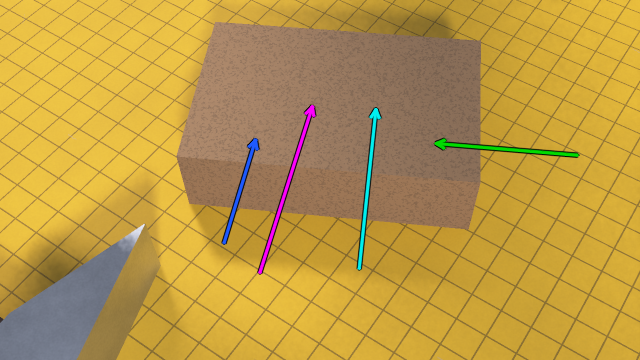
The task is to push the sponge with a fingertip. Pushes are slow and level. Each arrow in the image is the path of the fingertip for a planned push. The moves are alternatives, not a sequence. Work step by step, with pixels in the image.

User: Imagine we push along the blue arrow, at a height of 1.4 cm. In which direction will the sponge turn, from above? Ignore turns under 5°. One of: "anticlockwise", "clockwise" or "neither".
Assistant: Center of mass: (336, 121)
Path: (224, 242) to (255, 140)
Looking along the push, its line passes 3.0 cm left of the center of mass.
Pushing on the left turns it clockwise.
Answer: clockwise

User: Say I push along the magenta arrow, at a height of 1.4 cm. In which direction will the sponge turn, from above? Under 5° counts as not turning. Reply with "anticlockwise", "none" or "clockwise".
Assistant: Center of mass: (336, 121)
Path: (259, 272) to (312, 106)
Looking along the push, its line passes 1.2 cm left of the center of mass.
Pushing on the left turns it clockwise.
Answer: clockwise
